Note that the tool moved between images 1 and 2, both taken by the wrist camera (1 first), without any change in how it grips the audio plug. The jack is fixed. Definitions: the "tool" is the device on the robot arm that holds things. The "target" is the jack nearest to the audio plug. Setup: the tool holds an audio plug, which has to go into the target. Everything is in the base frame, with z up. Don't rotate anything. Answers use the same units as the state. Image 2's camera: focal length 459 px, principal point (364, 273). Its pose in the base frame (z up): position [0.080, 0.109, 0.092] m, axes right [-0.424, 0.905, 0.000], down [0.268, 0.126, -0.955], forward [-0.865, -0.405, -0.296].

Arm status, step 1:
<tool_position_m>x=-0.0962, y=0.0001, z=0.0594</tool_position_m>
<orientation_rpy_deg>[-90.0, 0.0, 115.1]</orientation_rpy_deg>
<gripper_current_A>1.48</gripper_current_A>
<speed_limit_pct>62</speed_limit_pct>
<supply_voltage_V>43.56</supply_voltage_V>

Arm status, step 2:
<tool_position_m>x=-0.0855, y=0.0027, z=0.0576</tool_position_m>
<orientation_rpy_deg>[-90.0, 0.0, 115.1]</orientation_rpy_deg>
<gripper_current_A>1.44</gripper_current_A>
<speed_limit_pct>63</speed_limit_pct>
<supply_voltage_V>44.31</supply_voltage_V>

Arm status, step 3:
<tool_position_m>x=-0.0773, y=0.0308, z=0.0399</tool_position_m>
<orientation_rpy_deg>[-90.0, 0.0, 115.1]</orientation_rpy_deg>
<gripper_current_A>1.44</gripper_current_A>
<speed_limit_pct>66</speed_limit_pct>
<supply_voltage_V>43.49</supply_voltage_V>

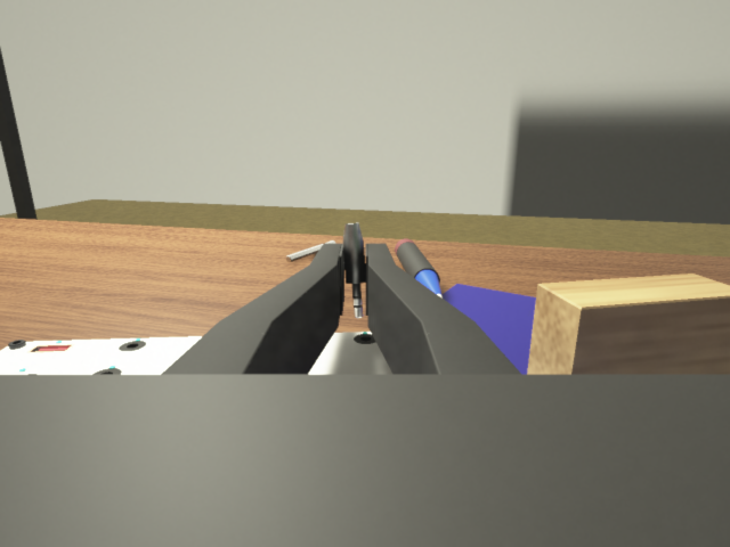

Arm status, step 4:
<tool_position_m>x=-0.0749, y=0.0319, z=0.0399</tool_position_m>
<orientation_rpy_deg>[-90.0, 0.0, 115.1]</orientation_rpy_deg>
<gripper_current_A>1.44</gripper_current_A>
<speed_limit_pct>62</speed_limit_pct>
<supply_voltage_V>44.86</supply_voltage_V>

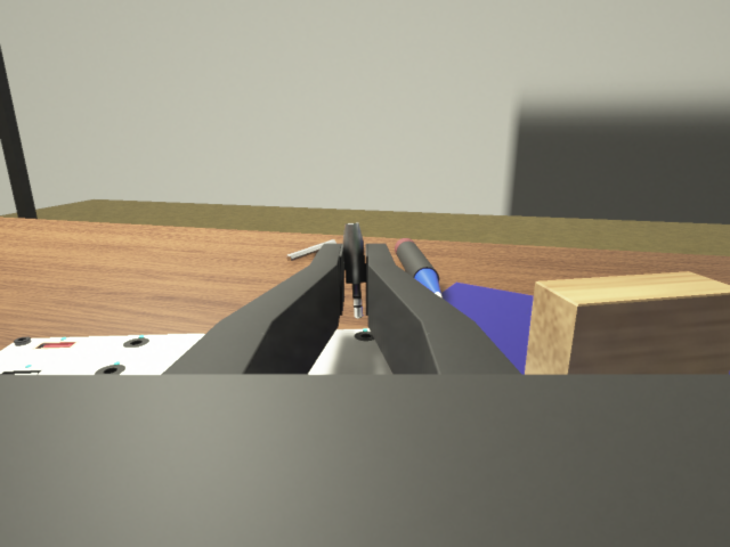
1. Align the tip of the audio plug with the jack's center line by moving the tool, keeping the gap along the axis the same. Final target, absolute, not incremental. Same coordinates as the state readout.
x=-0.0720, y=0.0364, z=0.0399
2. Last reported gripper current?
1.44 A
